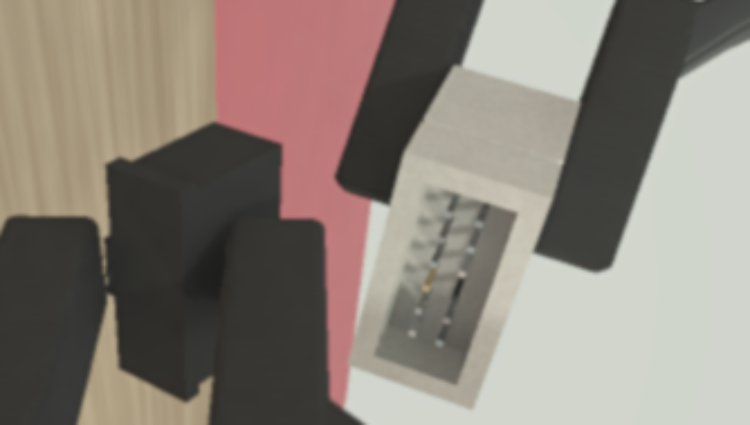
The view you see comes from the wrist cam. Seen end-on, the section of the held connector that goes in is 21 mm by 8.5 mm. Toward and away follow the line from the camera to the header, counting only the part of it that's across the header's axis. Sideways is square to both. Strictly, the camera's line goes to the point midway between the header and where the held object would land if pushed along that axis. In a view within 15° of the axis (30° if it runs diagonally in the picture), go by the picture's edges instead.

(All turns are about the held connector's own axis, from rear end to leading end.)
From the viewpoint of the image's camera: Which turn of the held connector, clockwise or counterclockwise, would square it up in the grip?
counterclockwise
